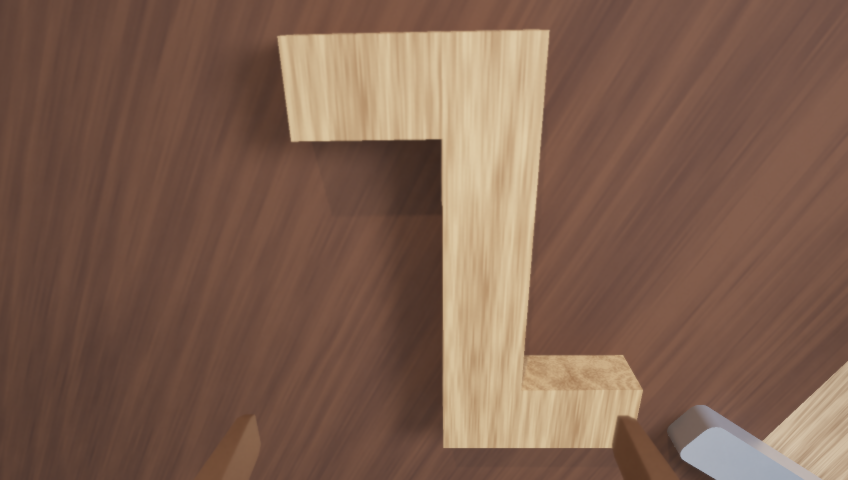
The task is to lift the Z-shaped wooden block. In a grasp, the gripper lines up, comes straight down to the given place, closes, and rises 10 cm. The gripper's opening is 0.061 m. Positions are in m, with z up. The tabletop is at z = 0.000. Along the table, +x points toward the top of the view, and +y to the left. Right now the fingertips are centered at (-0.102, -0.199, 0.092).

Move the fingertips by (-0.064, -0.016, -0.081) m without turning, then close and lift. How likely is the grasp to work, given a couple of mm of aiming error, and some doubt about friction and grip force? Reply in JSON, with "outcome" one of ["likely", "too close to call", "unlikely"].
{"outcome": "unlikely"}

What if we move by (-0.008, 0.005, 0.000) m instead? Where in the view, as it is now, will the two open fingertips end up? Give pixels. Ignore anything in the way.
(236, 461) and (579, 463)

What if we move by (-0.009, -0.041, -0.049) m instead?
(470, 317) and (698, 317)

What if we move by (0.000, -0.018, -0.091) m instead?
(398, 227) and (576, 226)

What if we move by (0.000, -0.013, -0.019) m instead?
(350, 360) and (647, 360)

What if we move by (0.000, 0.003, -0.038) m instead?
(295, 309) and (546, 309)
